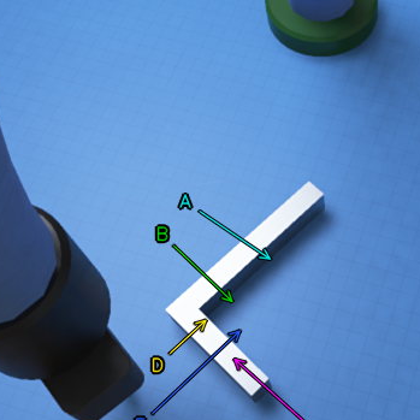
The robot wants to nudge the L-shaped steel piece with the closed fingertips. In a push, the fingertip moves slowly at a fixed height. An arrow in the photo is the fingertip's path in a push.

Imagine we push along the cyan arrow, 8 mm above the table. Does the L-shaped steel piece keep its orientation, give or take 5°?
No
